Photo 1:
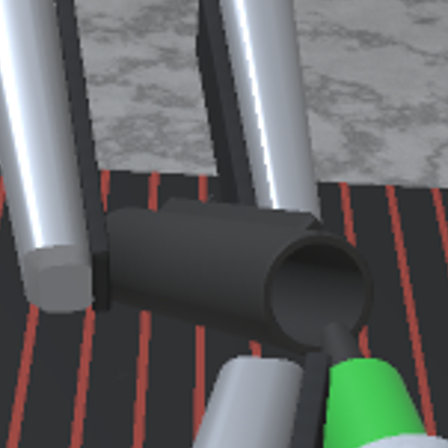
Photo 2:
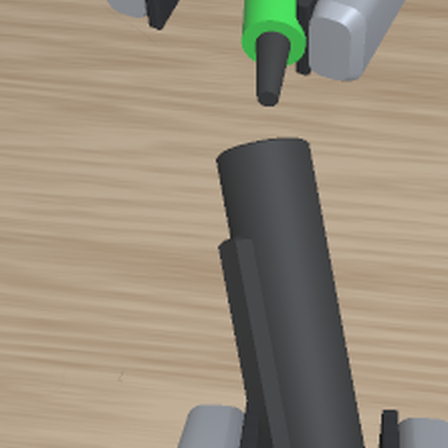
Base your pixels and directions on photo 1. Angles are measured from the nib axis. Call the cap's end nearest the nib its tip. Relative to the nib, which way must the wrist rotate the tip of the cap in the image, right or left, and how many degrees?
Left, 21 degrees
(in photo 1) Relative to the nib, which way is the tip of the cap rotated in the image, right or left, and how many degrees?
Right, 21 degrees
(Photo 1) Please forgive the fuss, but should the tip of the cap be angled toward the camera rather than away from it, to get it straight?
No
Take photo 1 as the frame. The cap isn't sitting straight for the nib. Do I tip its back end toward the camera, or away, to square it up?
Toward
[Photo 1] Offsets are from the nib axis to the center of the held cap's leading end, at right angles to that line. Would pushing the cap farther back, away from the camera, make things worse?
Yes
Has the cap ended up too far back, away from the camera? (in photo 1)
Yes
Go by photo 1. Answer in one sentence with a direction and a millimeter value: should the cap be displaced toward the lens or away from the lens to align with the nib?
It should be displaced 0.7 mm toward the lens.
